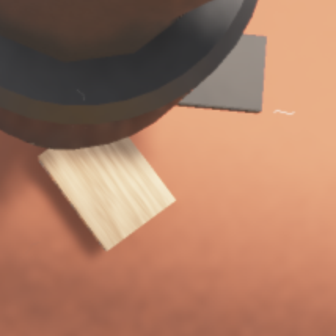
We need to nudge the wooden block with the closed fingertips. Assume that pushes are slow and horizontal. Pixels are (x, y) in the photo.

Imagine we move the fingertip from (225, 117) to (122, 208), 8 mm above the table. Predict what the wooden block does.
It slides, and turns clockwise by about 45° (seen from above).
